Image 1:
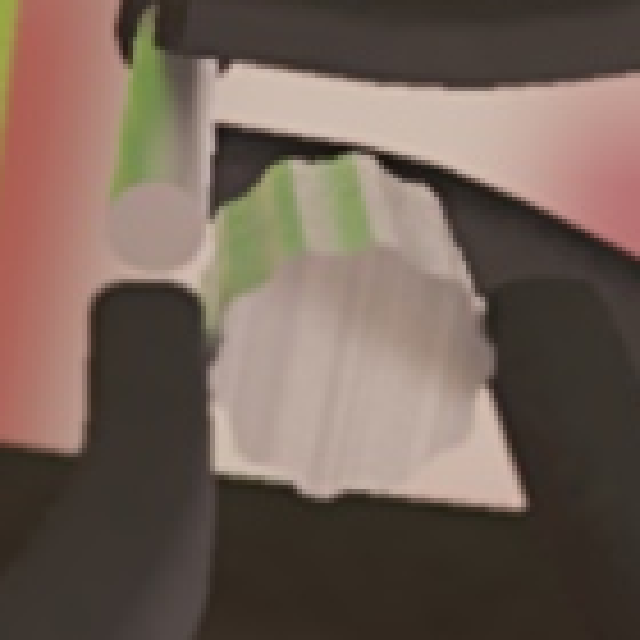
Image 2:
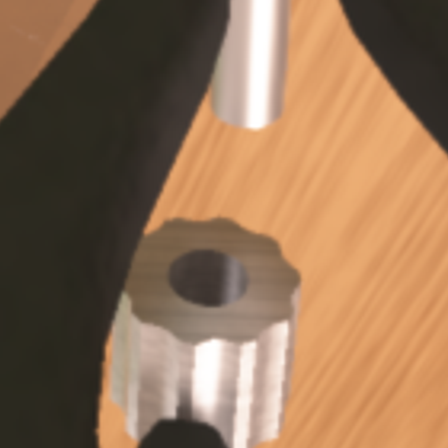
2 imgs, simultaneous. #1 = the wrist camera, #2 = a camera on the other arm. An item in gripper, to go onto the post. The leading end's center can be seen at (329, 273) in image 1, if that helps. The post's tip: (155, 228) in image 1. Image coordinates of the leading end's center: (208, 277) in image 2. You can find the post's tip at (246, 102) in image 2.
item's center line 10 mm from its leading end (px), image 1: (343, 344)
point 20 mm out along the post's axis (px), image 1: (138, 366)
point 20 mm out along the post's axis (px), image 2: (238, 261)
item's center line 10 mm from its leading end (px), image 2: (202, 361)
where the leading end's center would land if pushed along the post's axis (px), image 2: (211, 186)
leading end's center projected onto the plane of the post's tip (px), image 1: (325, 205)

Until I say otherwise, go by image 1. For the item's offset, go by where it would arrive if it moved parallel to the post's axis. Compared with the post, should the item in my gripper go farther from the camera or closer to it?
It should go farther from the camera.

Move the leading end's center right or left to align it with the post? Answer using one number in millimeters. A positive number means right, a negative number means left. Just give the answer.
-12

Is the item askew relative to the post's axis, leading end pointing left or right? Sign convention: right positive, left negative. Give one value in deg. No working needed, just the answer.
-4

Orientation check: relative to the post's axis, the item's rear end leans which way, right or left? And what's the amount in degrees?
4° right
